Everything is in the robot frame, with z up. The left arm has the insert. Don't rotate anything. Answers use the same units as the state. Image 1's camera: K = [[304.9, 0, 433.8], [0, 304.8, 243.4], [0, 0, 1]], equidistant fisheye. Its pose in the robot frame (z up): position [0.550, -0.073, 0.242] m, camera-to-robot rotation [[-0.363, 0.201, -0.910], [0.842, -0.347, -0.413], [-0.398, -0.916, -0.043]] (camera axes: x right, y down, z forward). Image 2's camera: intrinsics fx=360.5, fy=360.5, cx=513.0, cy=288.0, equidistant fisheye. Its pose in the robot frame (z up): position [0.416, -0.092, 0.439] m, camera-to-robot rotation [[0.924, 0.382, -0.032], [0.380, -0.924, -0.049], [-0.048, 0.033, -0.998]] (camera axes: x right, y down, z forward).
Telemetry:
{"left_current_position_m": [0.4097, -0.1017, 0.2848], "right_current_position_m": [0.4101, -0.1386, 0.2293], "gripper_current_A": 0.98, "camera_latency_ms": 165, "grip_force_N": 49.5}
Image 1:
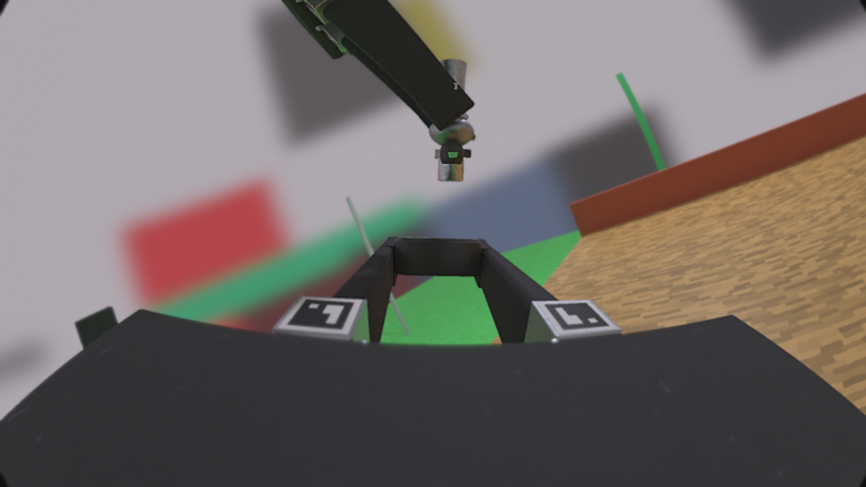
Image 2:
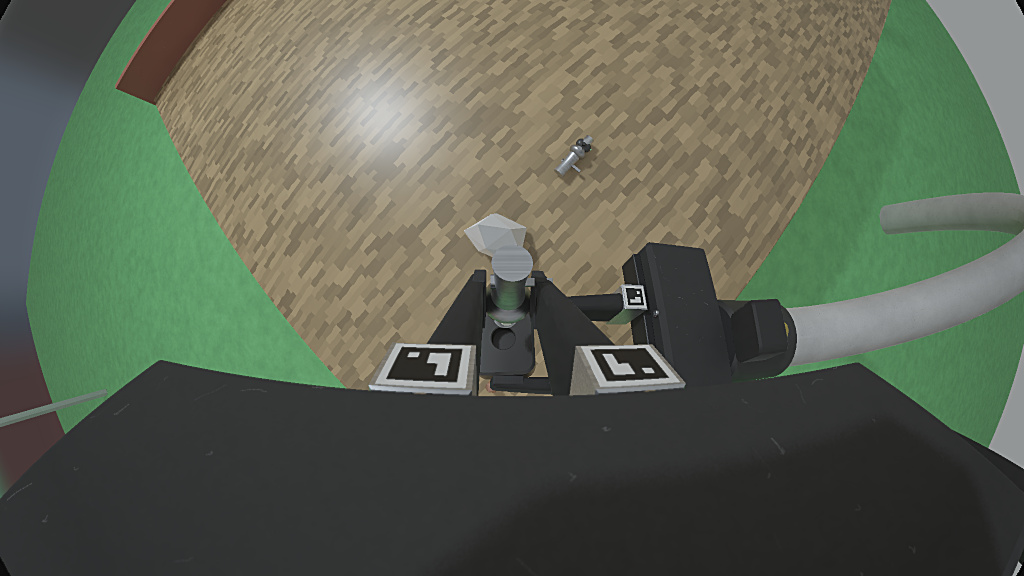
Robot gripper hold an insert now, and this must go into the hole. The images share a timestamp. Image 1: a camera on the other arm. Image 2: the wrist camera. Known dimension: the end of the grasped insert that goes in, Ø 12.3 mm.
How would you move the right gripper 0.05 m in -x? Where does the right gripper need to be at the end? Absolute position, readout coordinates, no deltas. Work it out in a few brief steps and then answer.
Now at [0.4101, -0.1386, 0.2293]
Move by [-0.0500, 0.0000, 0.0000]
x: 0.4101 - 0.0500 = 0.3601
y: -0.1386 + 0.0000 = -0.1386
z: 0.2293 + 0.0000 = 0.2293
=> [0.3601, -0.1386, 0.2293]
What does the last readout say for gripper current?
0.98 A
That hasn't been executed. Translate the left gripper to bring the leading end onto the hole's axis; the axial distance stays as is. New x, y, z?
[0.4078, -0.1059, 0.2862]
